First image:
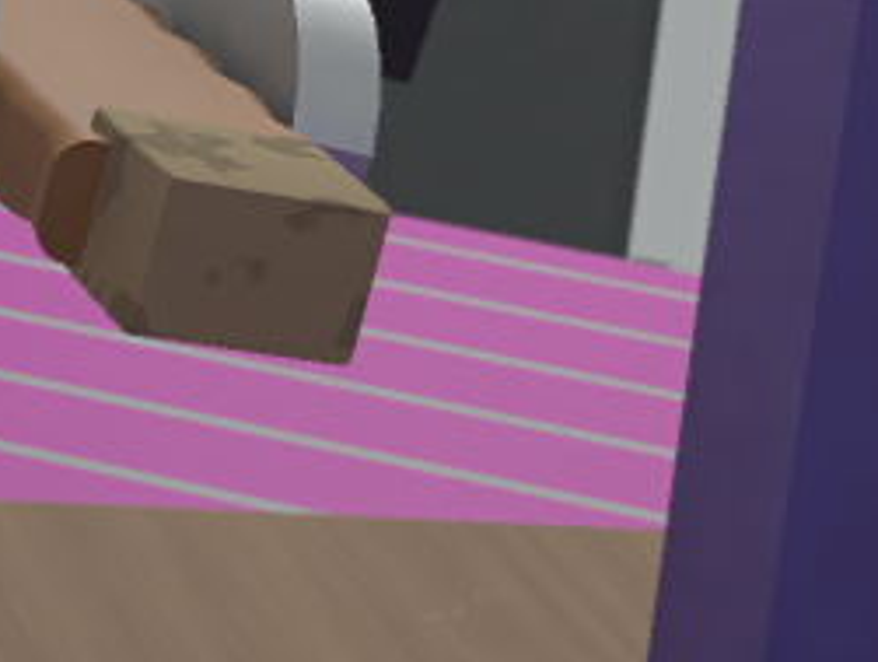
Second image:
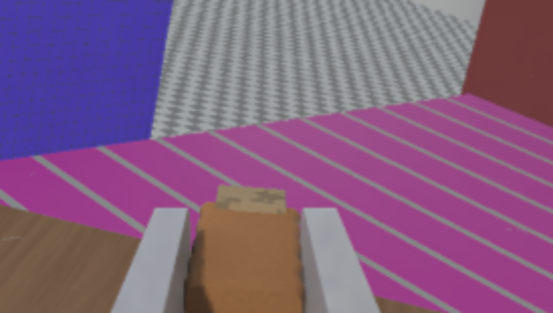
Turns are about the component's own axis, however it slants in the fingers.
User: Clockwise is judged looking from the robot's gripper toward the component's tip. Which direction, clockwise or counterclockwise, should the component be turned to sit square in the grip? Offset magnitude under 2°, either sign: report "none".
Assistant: Counterclockwise
